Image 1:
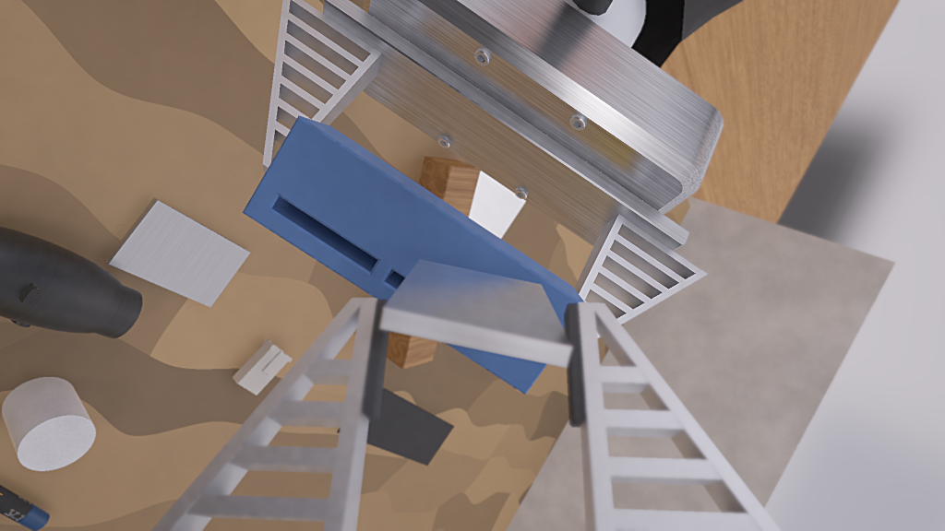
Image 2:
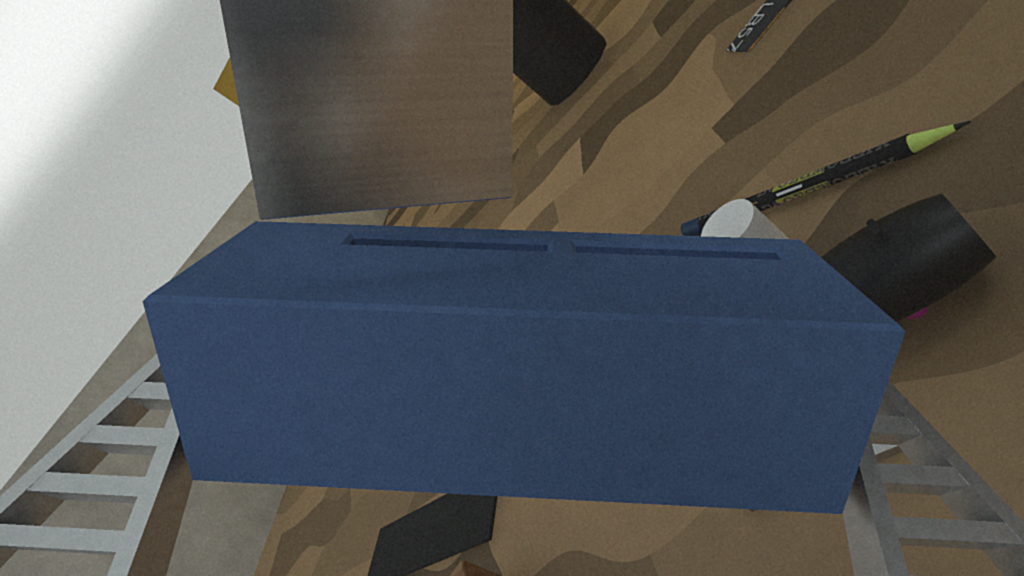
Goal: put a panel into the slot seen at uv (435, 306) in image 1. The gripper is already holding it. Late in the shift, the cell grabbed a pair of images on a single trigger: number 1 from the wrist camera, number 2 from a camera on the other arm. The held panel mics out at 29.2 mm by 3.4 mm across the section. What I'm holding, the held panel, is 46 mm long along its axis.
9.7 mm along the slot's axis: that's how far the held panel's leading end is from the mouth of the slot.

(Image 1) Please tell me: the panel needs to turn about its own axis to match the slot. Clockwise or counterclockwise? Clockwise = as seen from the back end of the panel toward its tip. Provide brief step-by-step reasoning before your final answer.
Across its tip, its midline runs from (418, 266) to (539, 291)
Matched to the slot, that would run from (427, 244) to (530, 311)
So it's rolled about 22° counterclockwise
Final answer: clockwise
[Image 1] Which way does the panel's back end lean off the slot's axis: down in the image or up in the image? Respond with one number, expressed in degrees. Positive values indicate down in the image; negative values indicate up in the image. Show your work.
Tip at (479, 278)
30 mm back along its center line: (477, 311)
If it were straight, that would be at (476, 309)
The difference has a component of 1.9 px down in the image
At about 5.38 px/mm, that's 1.9 / 5.38 = 0.4 mm
Its back end leans asin(0.4 / 30) = 1° that way, so its tip points up in the image
Final answer: 1
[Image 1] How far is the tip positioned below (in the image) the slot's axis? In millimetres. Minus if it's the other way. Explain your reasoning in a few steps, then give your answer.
Tip at (479, 278), slot at (435, 306)
Gap along the axis ≈ 9.7 mm
Pushed straight in, it lands at (479, 271)
Its miss has a component of 35.4 px up in the image
Scale that way ≈ 3.82 px/mm
Offset = 35.4 / 3.82 = 9.3 mm
Final answer: -9.3
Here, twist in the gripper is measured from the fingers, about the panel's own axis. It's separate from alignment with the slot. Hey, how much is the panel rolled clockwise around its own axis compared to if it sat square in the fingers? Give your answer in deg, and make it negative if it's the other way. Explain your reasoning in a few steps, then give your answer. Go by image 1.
Across its tip, its midline runs from (418, 266) to (539, 291)
Square in the fingers, that would run from (417, 277) to (541, 279)
So it's rolled about 11° clockwise
Final answer: 11
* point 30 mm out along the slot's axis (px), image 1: (421, 341)
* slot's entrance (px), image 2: (448, 241)
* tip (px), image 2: (392, 204)
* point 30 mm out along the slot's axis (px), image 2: (441, 18)
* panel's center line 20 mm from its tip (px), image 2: (376, 20)
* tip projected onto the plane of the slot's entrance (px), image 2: (397, 278)
